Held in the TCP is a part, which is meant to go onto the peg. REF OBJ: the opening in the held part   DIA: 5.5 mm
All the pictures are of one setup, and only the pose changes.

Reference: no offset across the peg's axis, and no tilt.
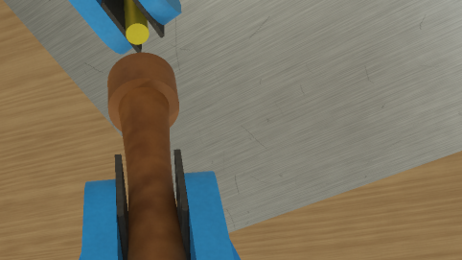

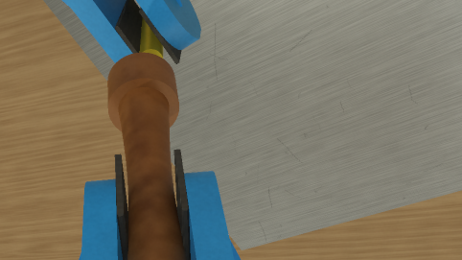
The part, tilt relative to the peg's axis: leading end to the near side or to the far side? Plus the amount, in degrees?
Far side, 1°

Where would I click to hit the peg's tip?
(151, 59)
